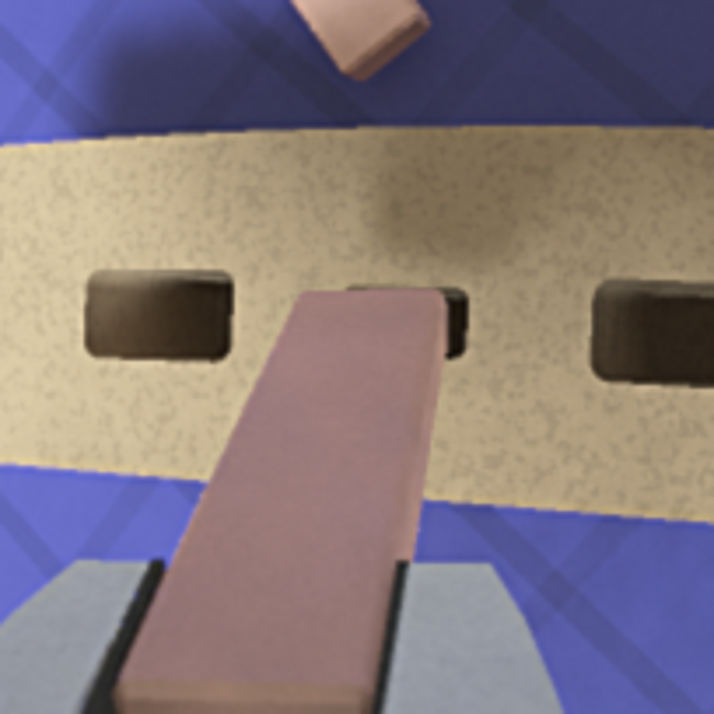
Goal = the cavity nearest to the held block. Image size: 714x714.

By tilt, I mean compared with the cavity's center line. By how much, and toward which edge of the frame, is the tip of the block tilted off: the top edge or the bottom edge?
21.1° toward the top edge

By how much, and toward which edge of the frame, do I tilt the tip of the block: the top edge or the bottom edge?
21.1° toward the bottom edge

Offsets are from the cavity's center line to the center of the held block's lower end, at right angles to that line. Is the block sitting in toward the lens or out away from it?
in

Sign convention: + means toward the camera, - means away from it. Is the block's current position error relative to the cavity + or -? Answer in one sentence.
The error is +.

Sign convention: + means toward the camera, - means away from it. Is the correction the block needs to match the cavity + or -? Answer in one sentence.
The correction is -.

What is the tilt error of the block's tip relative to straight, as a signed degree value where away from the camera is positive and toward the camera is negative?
+17.4°
